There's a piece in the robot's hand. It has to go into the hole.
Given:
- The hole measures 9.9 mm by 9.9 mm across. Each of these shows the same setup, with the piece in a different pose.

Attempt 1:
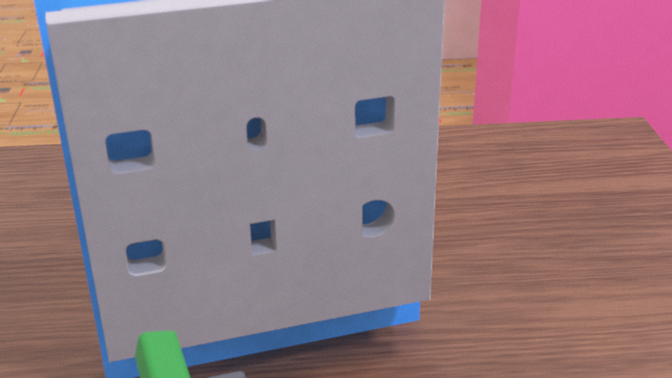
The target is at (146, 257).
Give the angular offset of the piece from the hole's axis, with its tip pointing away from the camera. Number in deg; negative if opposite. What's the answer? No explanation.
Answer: -7
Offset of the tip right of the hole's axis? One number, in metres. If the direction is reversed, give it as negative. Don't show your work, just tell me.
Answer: -0.002
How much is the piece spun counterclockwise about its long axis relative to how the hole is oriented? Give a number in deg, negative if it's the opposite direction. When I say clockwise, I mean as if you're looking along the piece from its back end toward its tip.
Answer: -14
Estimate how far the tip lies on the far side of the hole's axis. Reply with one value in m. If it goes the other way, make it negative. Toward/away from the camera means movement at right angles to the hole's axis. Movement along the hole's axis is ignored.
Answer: 0.000
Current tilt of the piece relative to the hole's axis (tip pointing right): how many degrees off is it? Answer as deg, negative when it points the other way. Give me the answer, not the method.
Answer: -4
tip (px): (155, 345)
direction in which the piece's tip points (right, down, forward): [-0.35, -0.58, 0.74]

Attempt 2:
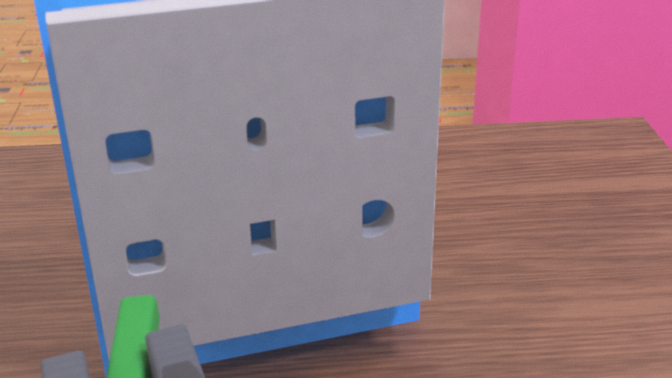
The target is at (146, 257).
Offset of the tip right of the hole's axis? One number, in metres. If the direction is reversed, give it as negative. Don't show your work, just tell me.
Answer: -0.004
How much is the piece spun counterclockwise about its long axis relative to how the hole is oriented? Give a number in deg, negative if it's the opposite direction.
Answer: 3
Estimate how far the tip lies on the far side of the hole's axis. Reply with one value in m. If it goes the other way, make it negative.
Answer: 0.003
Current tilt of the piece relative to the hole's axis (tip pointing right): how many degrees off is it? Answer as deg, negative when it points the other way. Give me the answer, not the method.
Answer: 11
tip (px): (140, 310)
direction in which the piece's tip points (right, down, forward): [-0.09, -0.51, 0.86]

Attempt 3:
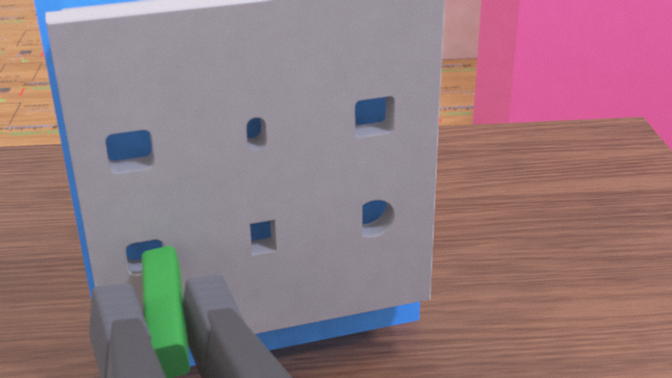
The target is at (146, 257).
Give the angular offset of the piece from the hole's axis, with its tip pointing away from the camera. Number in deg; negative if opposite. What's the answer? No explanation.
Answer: 2
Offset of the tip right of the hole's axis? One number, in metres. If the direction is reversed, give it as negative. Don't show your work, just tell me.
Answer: 0.004
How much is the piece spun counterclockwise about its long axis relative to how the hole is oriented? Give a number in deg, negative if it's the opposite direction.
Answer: 7
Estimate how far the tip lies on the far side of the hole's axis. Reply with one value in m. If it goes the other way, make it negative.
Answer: 0.000
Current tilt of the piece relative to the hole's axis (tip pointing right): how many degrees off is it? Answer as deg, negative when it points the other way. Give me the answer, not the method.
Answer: 5
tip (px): (161, 262)
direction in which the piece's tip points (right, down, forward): [-0.20, -0.46, 0.86]

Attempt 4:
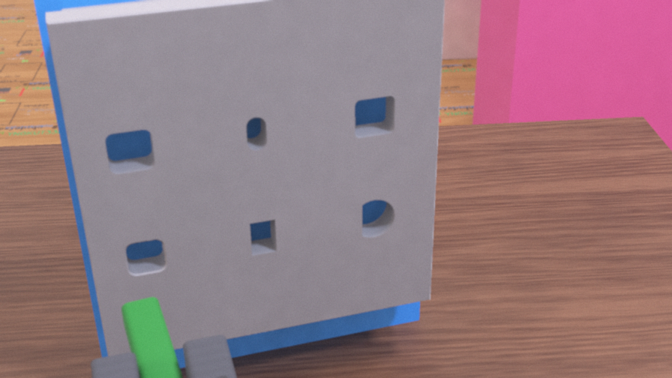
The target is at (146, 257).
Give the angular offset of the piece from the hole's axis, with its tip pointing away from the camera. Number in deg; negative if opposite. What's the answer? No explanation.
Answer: -5
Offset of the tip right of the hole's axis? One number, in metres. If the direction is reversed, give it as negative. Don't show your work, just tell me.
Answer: -0.004
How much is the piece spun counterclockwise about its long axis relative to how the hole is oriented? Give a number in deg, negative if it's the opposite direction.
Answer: 0
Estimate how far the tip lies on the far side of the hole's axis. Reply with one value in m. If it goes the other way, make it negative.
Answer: 0.000
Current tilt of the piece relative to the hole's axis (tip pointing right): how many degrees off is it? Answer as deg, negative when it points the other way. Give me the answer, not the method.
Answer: -4
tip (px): (141, 313)
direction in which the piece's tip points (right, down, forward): [-0.35, -0.55, 0.76]

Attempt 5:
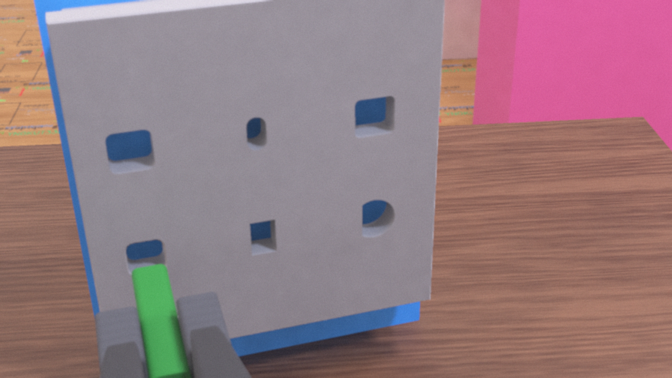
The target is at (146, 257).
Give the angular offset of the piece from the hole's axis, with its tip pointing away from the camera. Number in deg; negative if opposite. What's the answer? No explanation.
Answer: 0
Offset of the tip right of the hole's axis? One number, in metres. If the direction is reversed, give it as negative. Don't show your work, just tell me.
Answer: 0.000
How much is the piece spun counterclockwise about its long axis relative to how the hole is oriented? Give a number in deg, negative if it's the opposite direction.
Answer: 0
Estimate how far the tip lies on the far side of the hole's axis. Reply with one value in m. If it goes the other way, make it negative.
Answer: 0.000
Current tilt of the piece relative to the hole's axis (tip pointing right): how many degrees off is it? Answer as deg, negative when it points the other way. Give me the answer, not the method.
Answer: 0
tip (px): (150, 280)
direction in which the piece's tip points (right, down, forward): [-0.28, -0.49, 0.83]

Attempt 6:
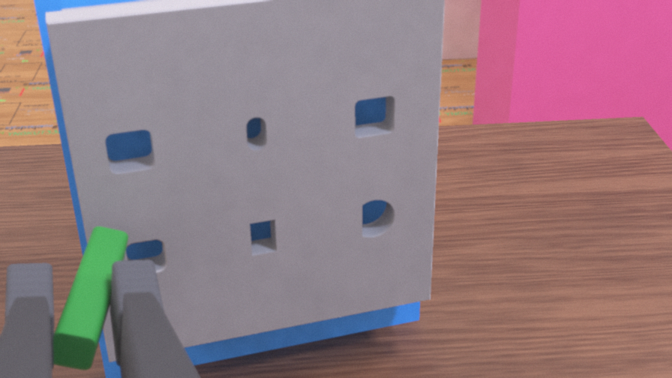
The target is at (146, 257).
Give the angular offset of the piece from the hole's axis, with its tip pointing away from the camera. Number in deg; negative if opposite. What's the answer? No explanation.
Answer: 1
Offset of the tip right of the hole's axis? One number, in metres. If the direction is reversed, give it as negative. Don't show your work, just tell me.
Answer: -0.009
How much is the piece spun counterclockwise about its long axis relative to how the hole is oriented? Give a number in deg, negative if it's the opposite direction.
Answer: -17
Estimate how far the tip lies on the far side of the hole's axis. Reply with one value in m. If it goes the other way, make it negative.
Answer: -0.011
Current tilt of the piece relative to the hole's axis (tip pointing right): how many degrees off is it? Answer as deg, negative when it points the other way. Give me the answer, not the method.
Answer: 14
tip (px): (108, 243)
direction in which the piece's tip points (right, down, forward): [-0.04, -0.49, 0.87]

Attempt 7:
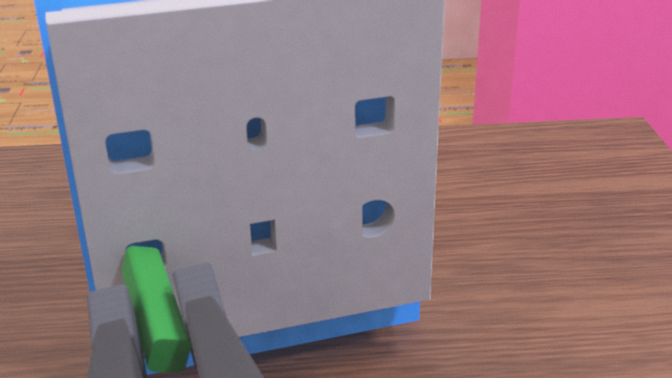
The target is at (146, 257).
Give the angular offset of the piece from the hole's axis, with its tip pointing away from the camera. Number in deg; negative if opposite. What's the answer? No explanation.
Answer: 2
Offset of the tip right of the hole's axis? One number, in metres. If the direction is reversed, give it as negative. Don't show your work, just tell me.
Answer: -0.002
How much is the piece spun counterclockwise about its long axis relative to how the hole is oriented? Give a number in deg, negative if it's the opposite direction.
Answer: -19
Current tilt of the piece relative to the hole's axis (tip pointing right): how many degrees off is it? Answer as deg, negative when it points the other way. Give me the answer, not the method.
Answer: -4
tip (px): (140, 261)
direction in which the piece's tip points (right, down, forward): [-0.34, -0.44, 0.83]

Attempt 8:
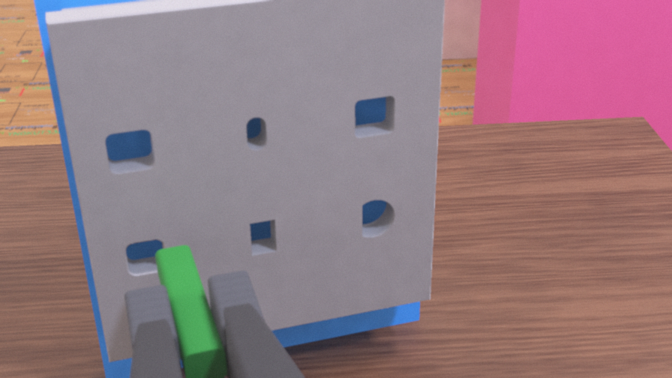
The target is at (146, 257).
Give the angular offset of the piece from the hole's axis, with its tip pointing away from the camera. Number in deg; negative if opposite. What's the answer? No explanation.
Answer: 0
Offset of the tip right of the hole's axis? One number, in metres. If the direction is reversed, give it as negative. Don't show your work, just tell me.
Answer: 0.007
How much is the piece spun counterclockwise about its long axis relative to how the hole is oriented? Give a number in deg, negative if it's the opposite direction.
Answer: 0
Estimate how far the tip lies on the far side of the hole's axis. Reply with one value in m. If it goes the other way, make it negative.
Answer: -0.004
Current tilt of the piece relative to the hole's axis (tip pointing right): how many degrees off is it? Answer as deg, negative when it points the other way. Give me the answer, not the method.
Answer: -2
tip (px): (174, 261)
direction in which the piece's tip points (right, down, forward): [-0.31, -0.48, 0.82]
